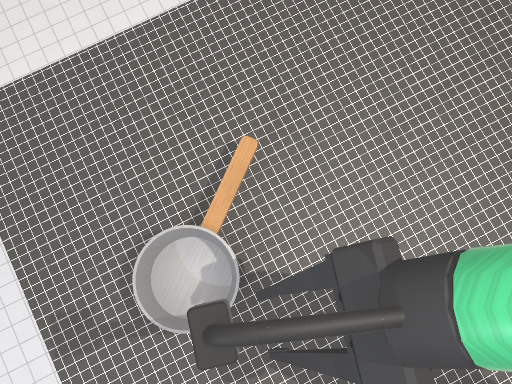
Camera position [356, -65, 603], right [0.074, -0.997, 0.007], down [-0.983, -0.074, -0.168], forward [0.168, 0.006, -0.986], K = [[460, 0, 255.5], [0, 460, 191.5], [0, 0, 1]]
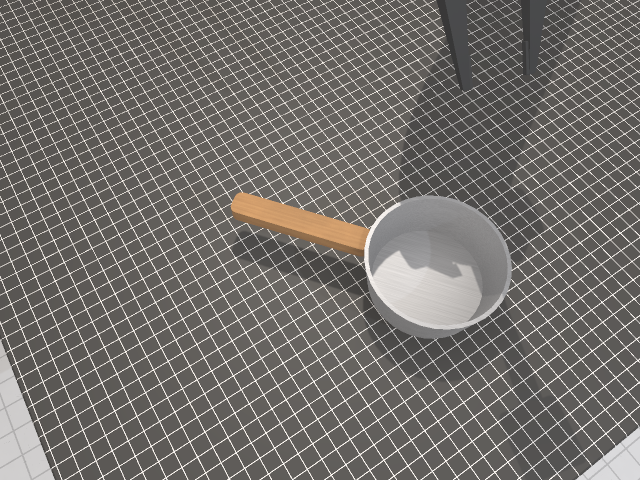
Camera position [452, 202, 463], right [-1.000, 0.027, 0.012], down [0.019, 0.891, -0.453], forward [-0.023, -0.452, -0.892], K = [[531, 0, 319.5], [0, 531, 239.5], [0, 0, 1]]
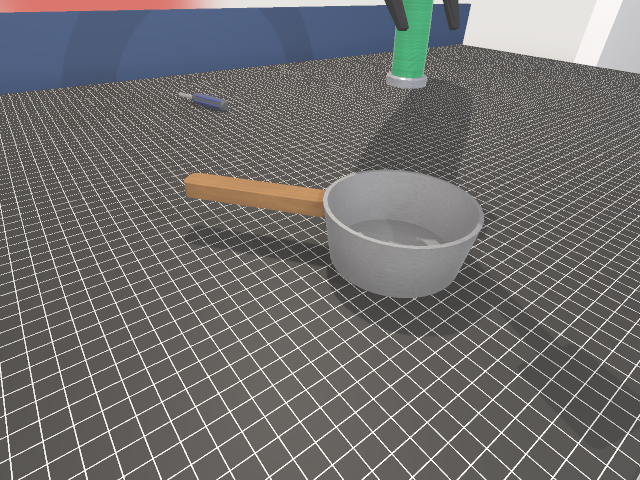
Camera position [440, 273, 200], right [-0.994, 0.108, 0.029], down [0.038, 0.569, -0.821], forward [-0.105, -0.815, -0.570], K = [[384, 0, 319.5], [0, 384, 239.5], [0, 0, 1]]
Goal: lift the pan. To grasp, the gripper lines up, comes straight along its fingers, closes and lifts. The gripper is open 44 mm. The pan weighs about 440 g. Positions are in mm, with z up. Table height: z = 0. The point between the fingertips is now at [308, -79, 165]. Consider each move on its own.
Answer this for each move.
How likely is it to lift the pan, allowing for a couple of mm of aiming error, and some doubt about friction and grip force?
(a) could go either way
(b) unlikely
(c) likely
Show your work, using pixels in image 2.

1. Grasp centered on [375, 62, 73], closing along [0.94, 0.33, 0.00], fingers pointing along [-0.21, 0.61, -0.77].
Open fingertips: [382, 313] and [434, 294]
Their height above the table: 73 mm
Way in: clear.
Between the pads: nothing. They close 28 mm short of it.
Answer: b

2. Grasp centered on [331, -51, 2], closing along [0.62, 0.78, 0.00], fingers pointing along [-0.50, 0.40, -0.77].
Open fingertips: [417, 236] and [441, 205]
Their height above the table: 2 mm
Way in: a finger hits the pan at [399, 215].
Answer: b
